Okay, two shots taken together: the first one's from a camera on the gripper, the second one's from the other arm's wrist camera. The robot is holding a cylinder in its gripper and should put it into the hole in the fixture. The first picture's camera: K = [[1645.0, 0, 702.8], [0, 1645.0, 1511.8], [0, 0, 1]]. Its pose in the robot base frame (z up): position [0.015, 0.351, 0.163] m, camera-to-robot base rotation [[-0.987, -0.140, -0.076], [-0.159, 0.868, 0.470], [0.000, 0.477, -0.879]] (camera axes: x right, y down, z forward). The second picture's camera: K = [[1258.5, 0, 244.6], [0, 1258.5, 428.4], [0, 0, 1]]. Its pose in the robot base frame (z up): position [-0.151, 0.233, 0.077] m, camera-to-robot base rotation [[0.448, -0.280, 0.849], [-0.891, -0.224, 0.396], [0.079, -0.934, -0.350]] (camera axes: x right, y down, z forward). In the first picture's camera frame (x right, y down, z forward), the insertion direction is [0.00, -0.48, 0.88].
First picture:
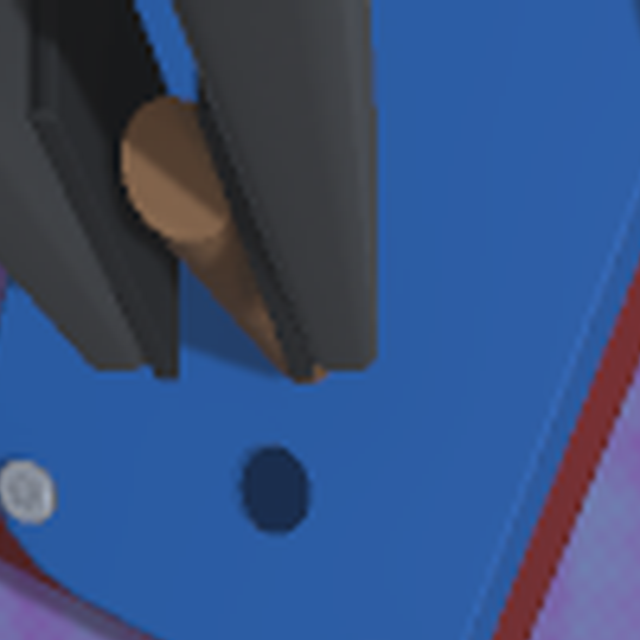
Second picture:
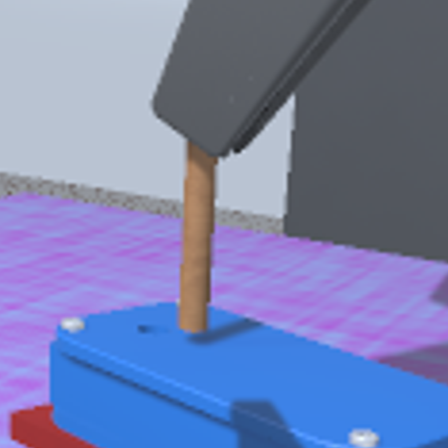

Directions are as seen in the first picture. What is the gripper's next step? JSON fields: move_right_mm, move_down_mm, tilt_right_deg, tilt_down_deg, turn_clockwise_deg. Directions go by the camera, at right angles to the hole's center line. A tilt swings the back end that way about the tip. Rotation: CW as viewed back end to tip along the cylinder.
{"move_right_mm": -4.2, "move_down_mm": 9.4, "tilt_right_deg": -5, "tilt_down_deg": 1, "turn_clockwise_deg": 0}

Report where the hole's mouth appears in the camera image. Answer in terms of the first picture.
(271, 489)

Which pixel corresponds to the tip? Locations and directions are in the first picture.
(302, 339)

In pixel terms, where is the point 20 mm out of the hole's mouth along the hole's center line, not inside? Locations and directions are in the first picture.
(204, 469)

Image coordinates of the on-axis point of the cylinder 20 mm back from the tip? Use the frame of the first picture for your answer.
(264, 287)

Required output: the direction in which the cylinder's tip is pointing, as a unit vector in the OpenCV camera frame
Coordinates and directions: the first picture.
[-0.10, -0.46, 0.88]

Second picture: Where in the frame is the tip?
(193, 326)

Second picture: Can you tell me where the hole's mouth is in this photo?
(153, 329)

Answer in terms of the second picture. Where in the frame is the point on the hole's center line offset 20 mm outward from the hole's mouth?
(159, 225)

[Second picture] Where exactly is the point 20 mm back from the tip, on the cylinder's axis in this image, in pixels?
(198, 221)

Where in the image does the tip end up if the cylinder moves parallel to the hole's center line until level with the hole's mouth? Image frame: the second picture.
(192, 342)

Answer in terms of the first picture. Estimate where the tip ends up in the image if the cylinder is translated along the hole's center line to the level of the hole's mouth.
(310, 345)

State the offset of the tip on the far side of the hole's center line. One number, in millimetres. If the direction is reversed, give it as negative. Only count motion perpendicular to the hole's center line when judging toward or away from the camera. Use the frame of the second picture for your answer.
-7

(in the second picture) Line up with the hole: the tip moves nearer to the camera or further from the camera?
further
